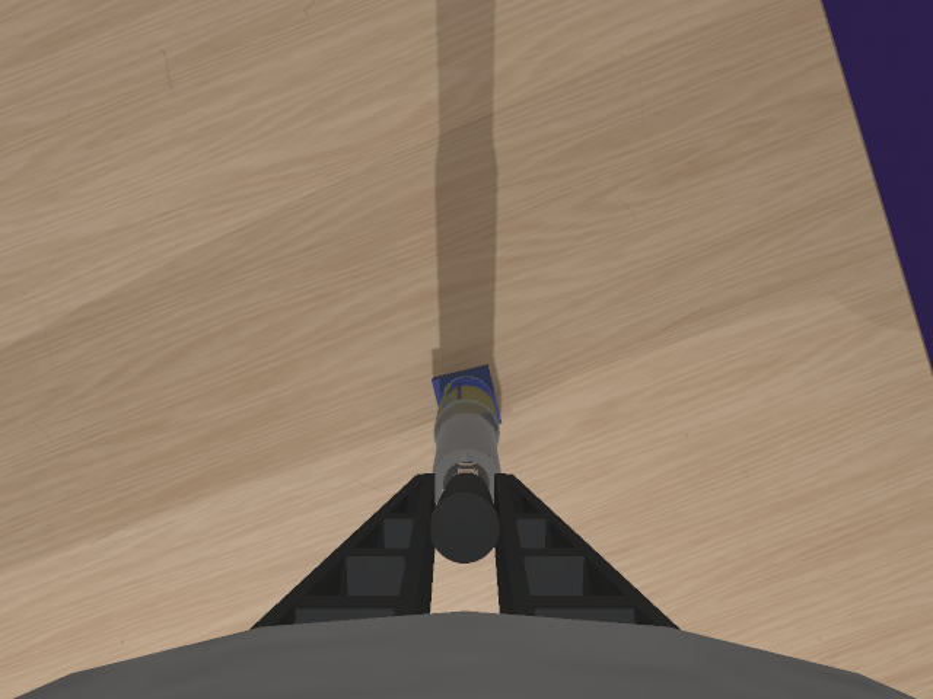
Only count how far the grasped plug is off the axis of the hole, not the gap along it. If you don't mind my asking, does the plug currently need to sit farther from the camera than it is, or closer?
farther
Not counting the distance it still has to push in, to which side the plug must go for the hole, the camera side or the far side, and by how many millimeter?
To the far side, 1 mm.
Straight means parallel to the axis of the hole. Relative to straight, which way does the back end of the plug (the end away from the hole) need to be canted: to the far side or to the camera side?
Far side
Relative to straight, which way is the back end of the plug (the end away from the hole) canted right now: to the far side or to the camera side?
Camera side
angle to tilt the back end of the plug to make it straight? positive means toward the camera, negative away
-11°
